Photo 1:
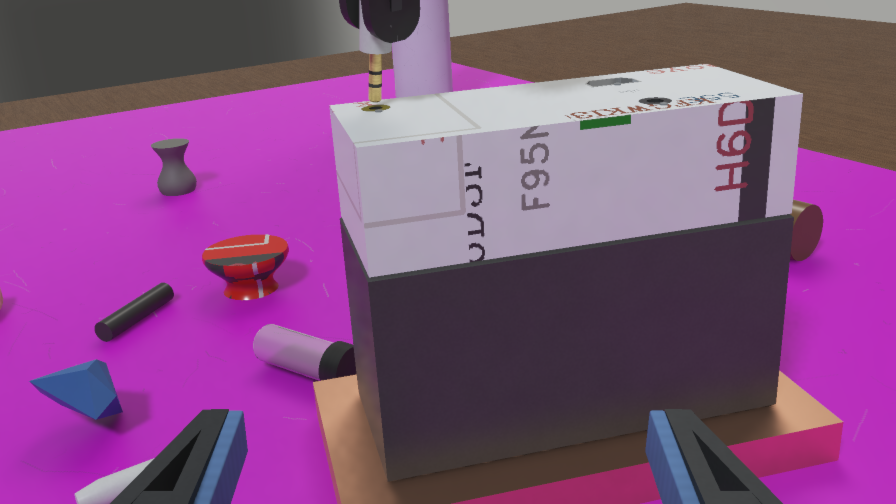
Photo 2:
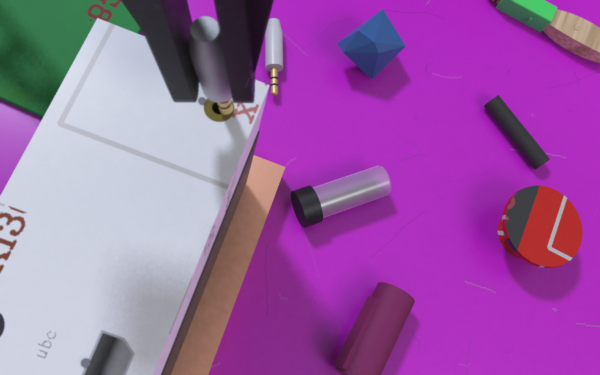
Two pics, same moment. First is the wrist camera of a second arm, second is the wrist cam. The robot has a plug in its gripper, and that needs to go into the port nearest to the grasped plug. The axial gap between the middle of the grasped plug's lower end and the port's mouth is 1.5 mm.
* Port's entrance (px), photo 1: (375, 108)
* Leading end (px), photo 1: (375, 101)
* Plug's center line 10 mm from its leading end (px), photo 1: (375, 64)
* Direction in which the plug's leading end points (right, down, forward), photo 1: [-0.05, 0.88, 0.47]
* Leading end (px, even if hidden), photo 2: (226, 109)
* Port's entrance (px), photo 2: (219, 107)
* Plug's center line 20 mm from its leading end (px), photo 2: (216, 74)
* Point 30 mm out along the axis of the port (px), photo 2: (223, 48)
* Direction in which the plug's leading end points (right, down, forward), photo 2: [-0.02, 0.25, 0.97]
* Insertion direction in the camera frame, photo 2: [-0.16, 0.28, 0.95]
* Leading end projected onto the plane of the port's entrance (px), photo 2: (226, 111)
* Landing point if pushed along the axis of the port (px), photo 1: (375, 106)
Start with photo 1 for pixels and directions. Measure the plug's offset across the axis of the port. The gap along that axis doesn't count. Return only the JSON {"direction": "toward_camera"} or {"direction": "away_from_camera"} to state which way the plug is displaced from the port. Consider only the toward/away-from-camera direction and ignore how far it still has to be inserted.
{"direction": "away_from_camera"}
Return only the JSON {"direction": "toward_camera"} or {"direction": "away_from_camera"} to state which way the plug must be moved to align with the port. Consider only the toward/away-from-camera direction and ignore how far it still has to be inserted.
{"direction": "toward_camera"}
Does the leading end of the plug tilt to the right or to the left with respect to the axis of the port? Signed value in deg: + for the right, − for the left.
-5
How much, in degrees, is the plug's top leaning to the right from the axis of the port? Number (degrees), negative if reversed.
+5
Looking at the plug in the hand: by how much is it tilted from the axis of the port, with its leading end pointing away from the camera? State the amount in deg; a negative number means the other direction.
+6
